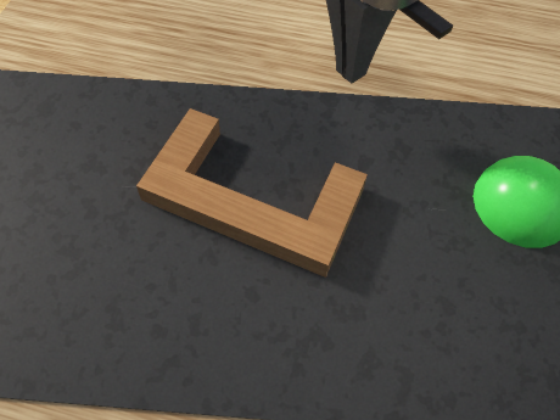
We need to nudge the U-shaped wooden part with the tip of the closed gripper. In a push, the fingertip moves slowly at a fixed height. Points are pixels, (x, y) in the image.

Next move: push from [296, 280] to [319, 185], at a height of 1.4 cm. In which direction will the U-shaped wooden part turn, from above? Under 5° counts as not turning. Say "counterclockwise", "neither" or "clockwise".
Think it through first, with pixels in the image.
In the image, it goes mostly up.
The center of mass is at [247, 198].
The push's line passes right of the center of mass.
Pushing up, right of the center of mass, turns it counterclockwise.
Answer: counterclockwise
